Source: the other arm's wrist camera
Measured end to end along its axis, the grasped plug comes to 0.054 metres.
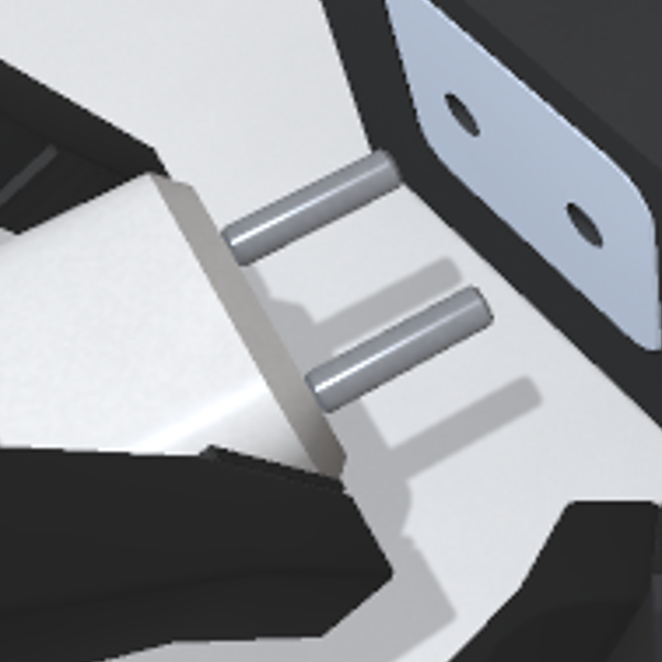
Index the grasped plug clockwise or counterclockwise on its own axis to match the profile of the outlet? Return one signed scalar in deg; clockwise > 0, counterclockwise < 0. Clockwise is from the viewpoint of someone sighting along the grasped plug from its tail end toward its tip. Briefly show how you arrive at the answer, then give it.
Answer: Across its tip, its midline runs from (385, 152) to (495, 318)
Matched to the outlet, that would run from (385, 152) to (495, 318)
So it's rolled about 0°
=> 0
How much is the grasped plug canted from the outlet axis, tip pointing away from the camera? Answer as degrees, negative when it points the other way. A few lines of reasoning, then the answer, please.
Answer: If it were straight, the grasped plug would be seen about 76° from end-on
It's seen about 83° from end-on
Its tail end leans 83 - 76 = 7° away from the camera, so its tip points towards the camera
=> -7
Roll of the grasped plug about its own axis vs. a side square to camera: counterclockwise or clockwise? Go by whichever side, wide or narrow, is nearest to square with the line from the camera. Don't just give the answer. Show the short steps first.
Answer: Across its tip, its midline runs from (385, 152) to (495, 318)
Square to the camera, that would run from (380, 127) to (495, 336)
So it's rolled about 34° counterclockwise
=> counterclockwise
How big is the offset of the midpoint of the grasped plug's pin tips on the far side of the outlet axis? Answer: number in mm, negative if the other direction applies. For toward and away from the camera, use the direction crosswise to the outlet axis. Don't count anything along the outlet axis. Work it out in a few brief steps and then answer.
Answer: Tip at (438, 232), outlet at (522, 168)
Gap along the axis ≈ 10.8 mm
Pushed straight in, it lands at (522, 170)
Its miss has a component of 0.6 px away from the camera
Scale that way ≈ 3.09 px/mm
Offset = 0.6 / 3.09 = 0.2 mm
=> 0.2
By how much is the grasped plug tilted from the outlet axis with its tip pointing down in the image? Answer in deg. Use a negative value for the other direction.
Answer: 9
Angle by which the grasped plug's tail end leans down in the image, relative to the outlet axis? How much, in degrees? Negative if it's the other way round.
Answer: -9
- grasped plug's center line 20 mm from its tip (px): (250, 331)
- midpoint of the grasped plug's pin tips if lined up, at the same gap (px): (437, 231)
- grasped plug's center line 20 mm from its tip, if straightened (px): (270, 357)
